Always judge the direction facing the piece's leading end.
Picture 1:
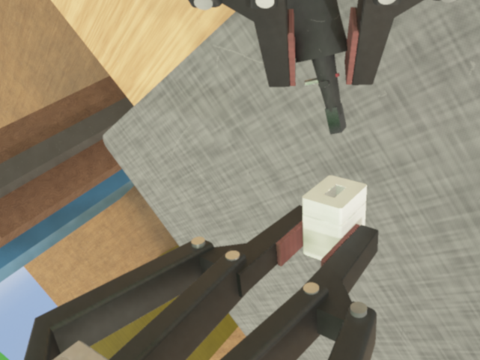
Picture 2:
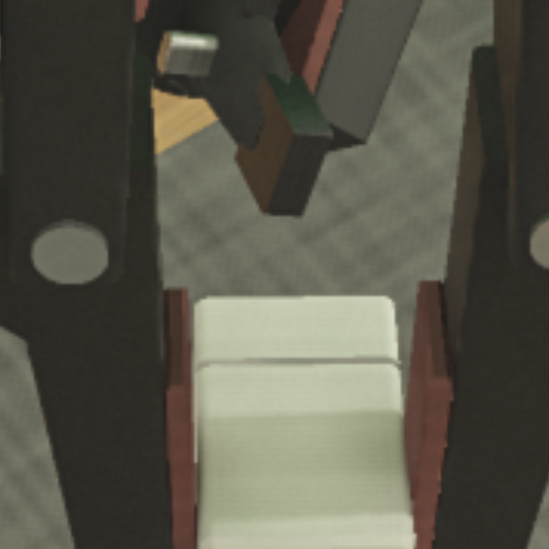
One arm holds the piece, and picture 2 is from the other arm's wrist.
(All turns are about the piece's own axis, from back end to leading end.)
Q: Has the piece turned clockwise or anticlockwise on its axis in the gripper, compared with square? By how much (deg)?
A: 16 degrees anticlockwise
